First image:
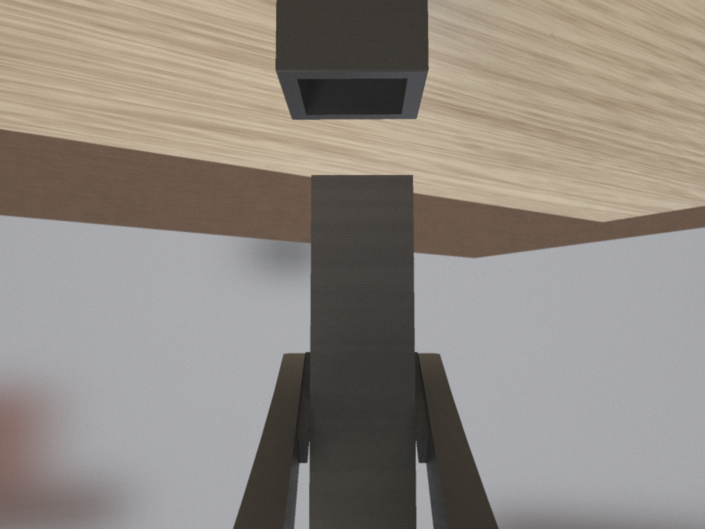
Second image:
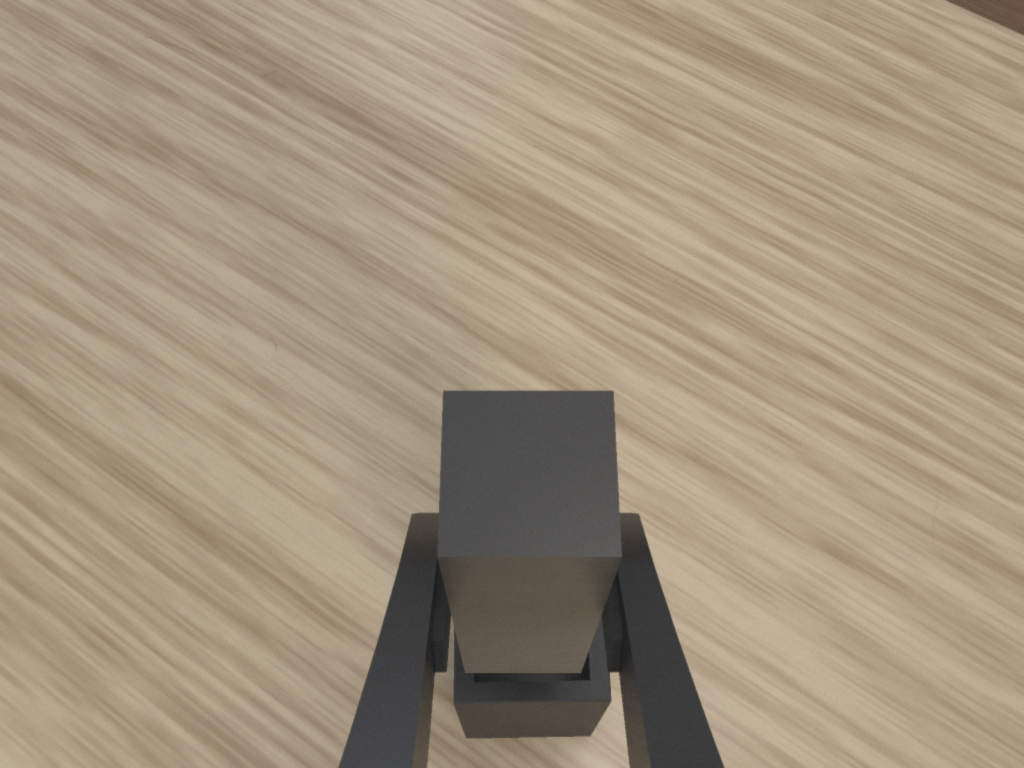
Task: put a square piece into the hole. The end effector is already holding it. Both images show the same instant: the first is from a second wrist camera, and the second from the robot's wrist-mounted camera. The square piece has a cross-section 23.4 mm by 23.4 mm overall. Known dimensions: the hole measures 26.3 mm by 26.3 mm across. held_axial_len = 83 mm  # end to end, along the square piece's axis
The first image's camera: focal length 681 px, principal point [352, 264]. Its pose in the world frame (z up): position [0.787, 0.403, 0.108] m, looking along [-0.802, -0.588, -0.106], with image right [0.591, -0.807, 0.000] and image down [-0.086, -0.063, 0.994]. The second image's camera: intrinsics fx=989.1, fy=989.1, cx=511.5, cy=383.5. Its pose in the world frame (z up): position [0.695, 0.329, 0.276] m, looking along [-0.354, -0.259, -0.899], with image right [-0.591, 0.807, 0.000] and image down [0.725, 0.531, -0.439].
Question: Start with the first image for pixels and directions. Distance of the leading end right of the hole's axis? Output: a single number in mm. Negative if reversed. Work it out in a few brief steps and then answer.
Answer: Leading end at [361, 186], hole at [353, 98]
Gap along the axis ≈ 23.8 mm
Pushed straight in, it lands at [361, 92]
Its miss has a component of 8.2 px right
Scale that way ≈ 3.95 px/mm
Offset = 8.2 / 3.95 = 2.1 mm
Answer: 2.1

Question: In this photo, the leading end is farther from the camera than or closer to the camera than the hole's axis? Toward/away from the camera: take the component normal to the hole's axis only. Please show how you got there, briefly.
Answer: The first image: leading end at [361, 186], hole at [353, 98]
The second image: leading end at [522, 615], hole at [530, 622]
Let g be the gap along the axis, d the offset away from the first image's camera, and s the offset to the right in the first image
s ≈ 2.1 mm
In the first image it looks 21.2 mm out along the axis: 0.94 g + 0.34 d = 21.2
In the second image it looks 1.4 mm out along the axis: 0.22 g + 0.97 d - 0.09 s = 1.4
Solving: g = 23.9 mm, d = -3.8 mm
Answer: Closer

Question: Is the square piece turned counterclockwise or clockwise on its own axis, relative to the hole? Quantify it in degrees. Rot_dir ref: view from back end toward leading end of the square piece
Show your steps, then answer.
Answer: Across its leading end, its midline runs from [314, 186] to [408, 186]
Matched to the hole, that would run from [314, 186] to [409, 186]
So it's rolled about 1° clockwise
Answer: Clockwise, 1°
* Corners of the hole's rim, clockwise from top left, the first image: [296, 79], [407, 78], [401, 114], [306, 114]
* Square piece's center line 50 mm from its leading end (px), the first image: [361, 391]
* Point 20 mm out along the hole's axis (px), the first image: [353, 174]
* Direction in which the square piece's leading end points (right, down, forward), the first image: [0.00, -0.99, 0.11]
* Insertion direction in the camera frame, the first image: [0.00, -0.99, 0.11]
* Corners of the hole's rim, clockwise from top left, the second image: [473, 568], [584, 566], [590, 680], [473, 682]
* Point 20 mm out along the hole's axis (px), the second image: [532, 602]
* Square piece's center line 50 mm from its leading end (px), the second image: [525, 544]
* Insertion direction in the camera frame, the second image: [0.00, 0.44, 0.90]
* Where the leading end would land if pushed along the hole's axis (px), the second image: [521, 638]
